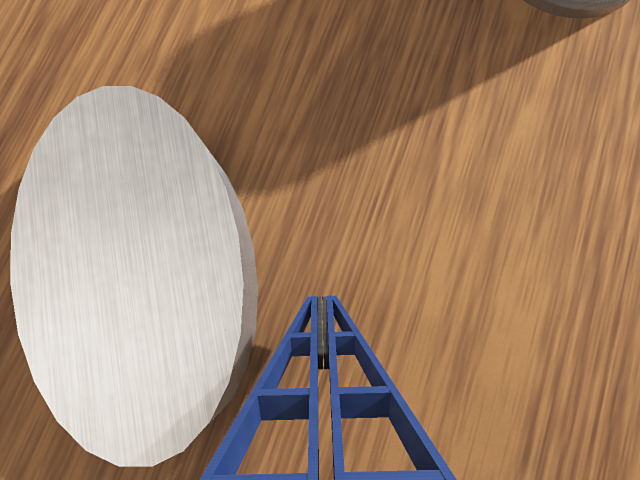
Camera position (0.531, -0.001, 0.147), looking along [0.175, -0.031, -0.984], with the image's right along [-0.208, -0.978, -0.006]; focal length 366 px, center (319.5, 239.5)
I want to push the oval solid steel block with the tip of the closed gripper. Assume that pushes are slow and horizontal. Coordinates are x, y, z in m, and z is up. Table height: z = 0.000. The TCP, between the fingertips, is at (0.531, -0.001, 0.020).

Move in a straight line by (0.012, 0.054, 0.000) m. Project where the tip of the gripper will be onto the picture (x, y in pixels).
(160, 301)

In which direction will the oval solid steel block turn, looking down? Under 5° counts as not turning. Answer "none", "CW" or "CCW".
CW

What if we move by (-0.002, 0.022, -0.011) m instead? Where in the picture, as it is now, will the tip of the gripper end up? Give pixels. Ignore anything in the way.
(264, 322)
